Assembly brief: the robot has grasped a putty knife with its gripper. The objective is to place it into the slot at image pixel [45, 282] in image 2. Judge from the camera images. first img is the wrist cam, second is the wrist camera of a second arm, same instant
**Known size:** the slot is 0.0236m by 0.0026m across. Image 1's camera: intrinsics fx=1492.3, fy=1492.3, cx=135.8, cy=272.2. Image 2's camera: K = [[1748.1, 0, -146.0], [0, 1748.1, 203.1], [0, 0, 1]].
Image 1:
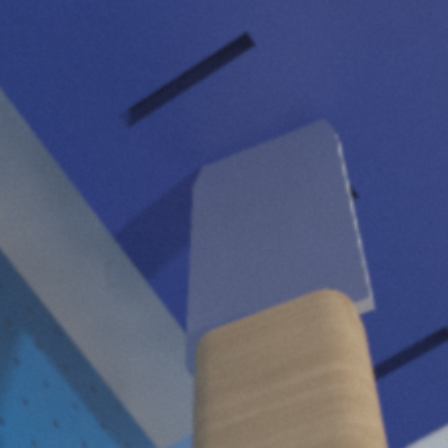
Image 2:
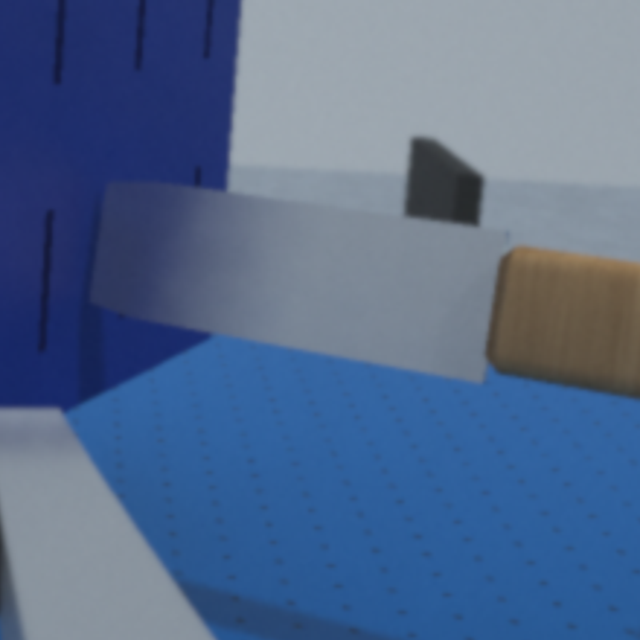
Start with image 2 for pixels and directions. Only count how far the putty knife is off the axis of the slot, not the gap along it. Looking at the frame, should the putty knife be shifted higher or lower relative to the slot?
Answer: Lower
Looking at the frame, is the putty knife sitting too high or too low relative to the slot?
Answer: Too high
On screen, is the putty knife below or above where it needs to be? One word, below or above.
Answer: above
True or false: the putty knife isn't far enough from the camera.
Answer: False
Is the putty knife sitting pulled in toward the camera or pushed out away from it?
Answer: Pushed out away from the camera, 13.1 mm.
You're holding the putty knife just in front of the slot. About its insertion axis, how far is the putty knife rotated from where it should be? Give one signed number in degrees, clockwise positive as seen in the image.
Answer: +11°
